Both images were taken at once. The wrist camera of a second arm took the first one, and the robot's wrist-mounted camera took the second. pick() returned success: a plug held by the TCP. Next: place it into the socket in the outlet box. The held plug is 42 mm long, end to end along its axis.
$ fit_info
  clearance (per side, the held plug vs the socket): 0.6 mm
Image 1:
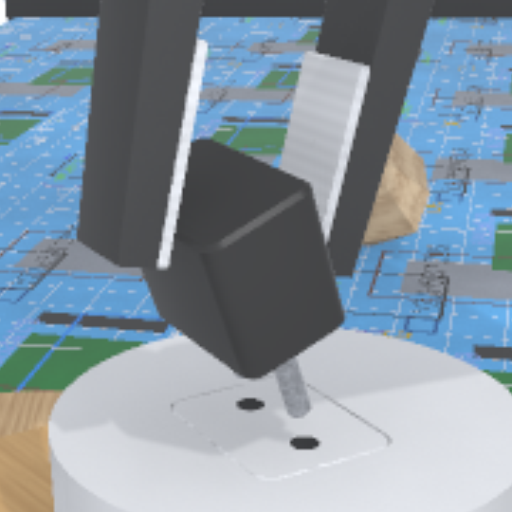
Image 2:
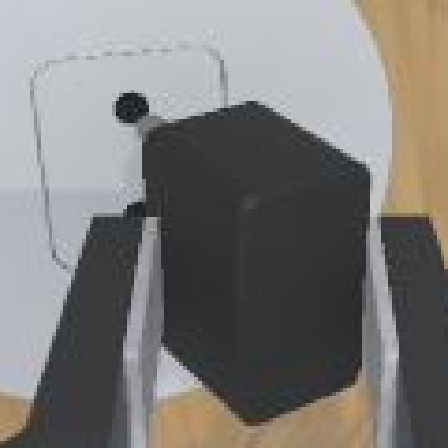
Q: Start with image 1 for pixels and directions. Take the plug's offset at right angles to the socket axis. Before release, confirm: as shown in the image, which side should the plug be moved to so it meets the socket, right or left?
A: Right
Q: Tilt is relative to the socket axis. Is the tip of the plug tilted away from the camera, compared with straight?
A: Yes
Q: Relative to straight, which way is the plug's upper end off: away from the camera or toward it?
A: Its upper end is off toward the camera.
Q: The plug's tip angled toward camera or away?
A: away
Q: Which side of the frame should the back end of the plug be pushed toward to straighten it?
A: Right
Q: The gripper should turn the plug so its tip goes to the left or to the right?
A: So the tip goes to the left.
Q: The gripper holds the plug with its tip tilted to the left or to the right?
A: The tip is tilted to the right.
